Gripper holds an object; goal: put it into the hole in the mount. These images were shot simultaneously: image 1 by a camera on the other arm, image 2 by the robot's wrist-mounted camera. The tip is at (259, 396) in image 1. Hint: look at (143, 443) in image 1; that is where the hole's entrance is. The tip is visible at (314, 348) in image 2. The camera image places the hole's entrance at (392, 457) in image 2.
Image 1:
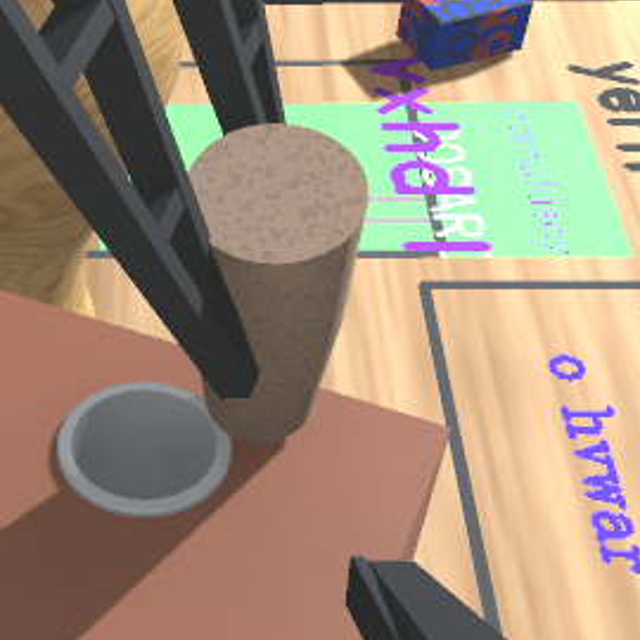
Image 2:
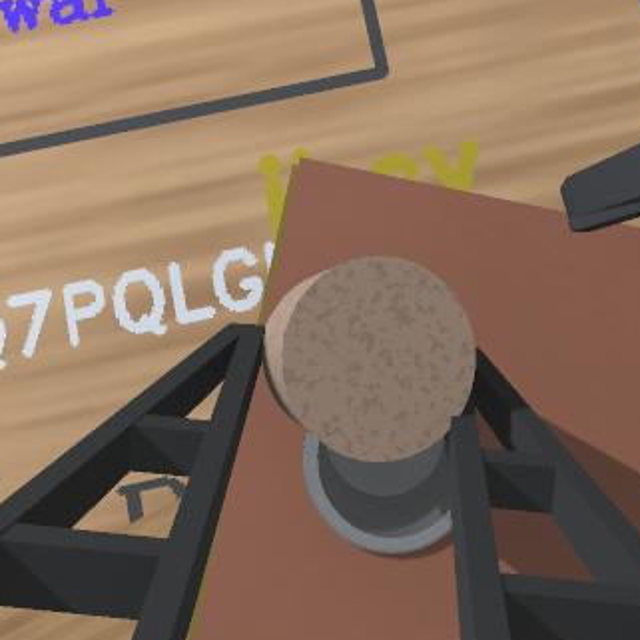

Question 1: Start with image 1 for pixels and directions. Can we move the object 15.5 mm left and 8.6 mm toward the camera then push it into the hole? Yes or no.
No. Tilt the object's rear end 11° away from the camera, pivoting on its tip. Then make that move, and guide it straight in.
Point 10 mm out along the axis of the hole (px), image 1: (144, 392)
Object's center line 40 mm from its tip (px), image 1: (274, 205)
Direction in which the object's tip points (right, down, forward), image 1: [0.09, 0.49, 0.87]
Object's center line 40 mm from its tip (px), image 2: (375, 356)
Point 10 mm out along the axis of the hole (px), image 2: (394, 465)
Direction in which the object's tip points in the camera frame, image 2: [-0.20, 0.23, 0.95]
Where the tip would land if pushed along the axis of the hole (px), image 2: (315, 348)
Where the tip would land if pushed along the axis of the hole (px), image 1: (258, 404)
